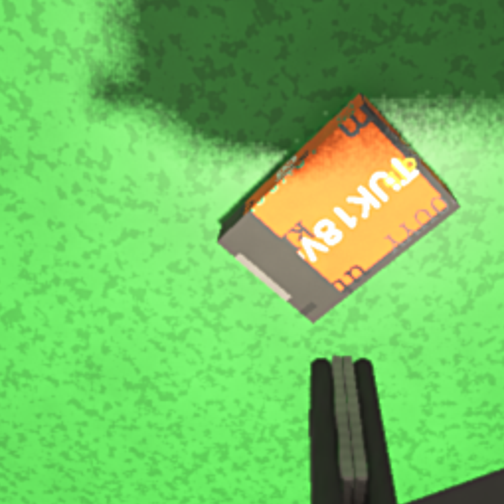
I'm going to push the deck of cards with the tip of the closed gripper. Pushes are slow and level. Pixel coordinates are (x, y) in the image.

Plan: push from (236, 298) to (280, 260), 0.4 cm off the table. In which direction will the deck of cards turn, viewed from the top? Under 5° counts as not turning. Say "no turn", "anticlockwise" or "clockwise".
no turn
